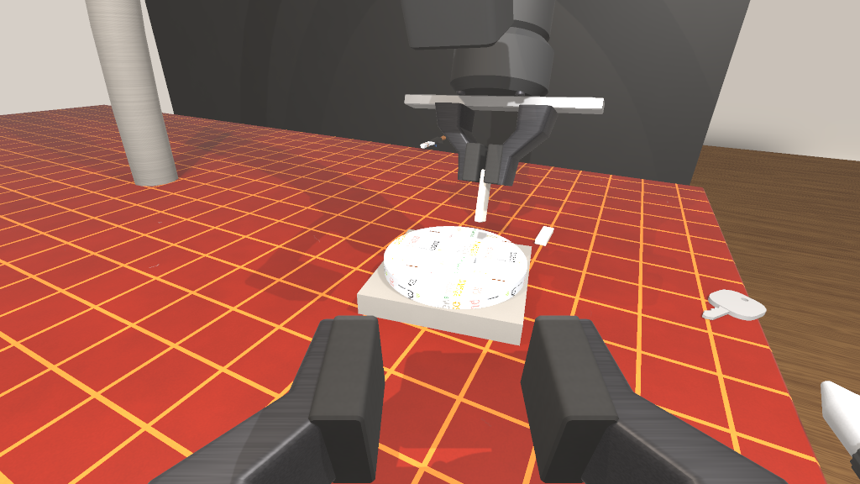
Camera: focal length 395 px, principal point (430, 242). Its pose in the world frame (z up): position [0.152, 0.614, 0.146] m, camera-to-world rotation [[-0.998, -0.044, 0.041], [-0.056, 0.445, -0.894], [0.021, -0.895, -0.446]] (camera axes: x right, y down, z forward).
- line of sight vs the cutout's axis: 61 degrees
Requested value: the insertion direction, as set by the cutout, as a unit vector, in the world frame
[0.00, 0.00, -1.00]
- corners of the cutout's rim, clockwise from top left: (476, 255), (484, 256), (481, 264), (473, 263)
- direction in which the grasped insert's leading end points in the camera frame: [-0.12, 0.98, 0.15]
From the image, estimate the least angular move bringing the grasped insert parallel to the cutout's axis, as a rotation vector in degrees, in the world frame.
[-18, 5, 0]
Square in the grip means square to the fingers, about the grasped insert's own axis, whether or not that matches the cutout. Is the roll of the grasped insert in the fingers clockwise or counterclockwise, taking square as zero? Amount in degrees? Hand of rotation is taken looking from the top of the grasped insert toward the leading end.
Hard to tell from this view: somewhere between 6 degrees clockwise and 24 degrees counterclockwise. A closer look or another angle would help.
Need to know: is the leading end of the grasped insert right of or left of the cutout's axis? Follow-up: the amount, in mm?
left, 1 mm
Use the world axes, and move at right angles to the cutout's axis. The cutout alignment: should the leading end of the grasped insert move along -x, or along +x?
-x
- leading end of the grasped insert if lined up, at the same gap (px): (482, 221)
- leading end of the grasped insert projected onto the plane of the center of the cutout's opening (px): (476, 260)
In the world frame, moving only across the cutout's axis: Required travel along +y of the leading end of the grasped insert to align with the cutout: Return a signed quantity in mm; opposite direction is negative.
0
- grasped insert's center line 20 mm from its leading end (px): (484, 188)
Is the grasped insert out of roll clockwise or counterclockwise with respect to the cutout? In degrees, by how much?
Hard to tell from this view: somewhere between 33 degrees clockwise and 3 degrees clockwise. I'd look again from closer, or from another side.
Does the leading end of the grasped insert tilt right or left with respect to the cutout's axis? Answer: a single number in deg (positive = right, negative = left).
-3
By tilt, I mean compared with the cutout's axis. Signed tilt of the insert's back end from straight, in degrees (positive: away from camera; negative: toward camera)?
+18°
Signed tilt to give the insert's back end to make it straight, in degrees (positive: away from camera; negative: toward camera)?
-18°
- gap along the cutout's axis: 27 mm
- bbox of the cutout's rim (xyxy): [473, 255, 484, 264]
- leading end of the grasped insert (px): (479, 221)
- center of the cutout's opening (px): (478, 259)
